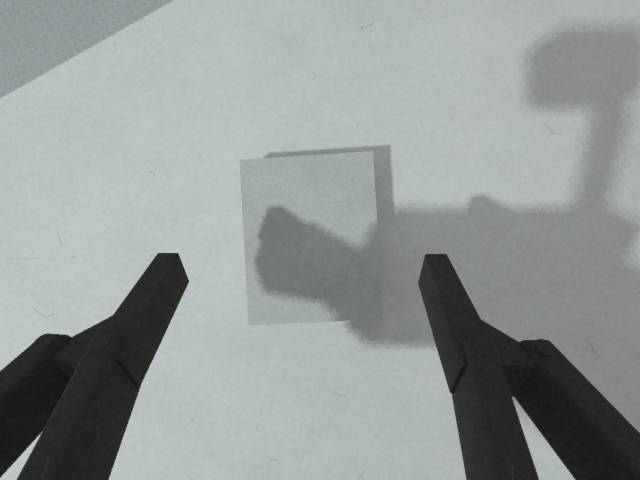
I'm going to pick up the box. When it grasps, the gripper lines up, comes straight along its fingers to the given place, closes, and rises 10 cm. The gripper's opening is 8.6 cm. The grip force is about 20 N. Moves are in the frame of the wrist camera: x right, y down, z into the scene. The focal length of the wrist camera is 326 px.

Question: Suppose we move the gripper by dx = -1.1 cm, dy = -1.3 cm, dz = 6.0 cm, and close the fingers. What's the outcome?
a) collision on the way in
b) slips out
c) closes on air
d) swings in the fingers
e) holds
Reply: a
